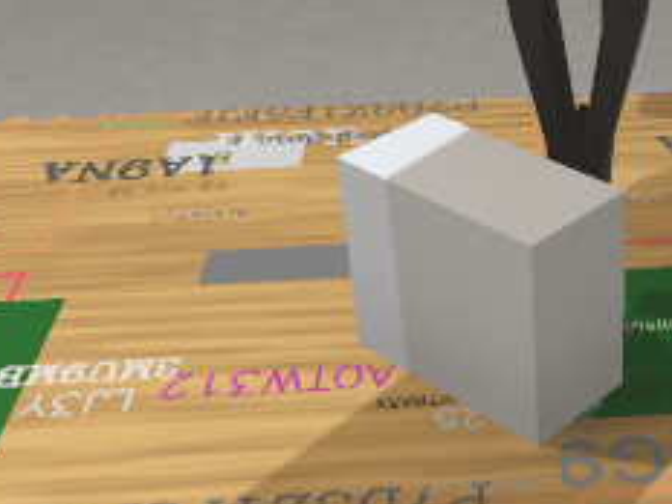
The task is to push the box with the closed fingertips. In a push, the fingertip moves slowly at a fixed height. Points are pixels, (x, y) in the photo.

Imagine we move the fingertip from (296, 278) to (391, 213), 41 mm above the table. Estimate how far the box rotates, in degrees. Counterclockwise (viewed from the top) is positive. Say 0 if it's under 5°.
-29
